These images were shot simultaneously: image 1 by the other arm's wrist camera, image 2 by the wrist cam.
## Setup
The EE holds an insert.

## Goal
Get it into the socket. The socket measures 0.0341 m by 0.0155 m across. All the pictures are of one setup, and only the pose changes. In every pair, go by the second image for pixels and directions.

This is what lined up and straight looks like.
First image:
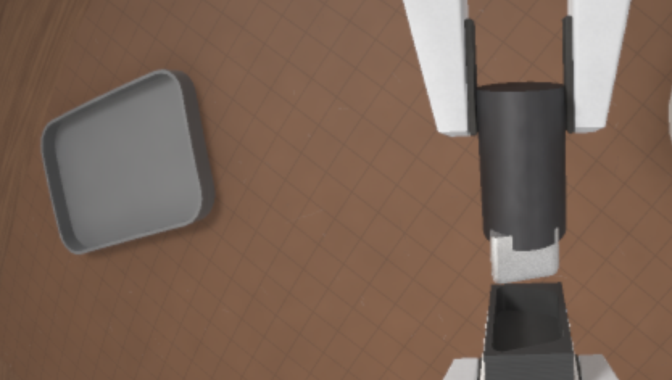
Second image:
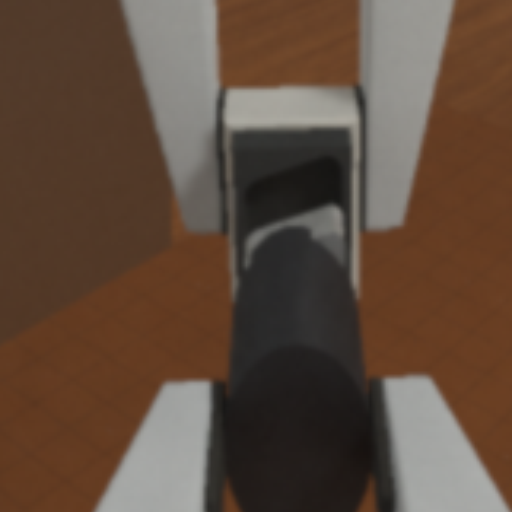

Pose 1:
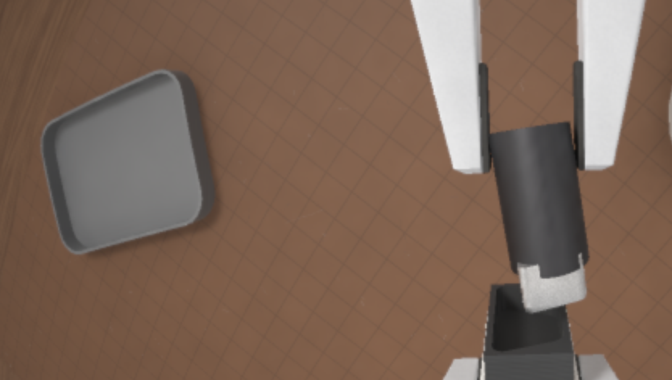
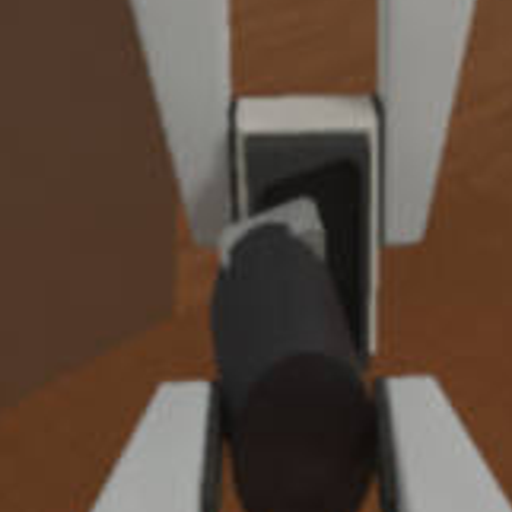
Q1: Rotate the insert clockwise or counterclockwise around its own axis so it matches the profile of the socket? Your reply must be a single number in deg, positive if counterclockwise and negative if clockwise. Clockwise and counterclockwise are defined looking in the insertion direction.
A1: 0
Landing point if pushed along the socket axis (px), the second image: [267, 277]
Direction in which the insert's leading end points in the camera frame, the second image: [-0.13, -0.54, 0.83]

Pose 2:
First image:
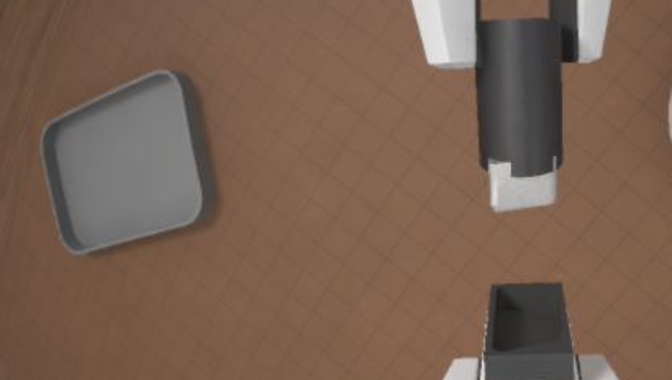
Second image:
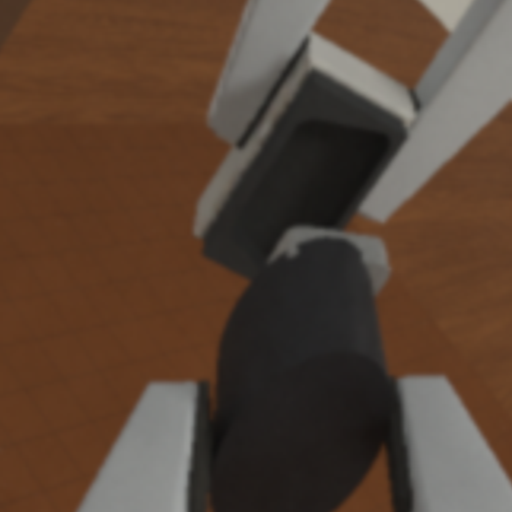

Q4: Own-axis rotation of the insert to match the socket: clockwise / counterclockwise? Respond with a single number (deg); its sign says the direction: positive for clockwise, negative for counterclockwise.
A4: 2
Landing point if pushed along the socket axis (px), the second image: [290, 220]
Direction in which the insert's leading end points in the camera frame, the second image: [-0.01, -0.48, 0.88]
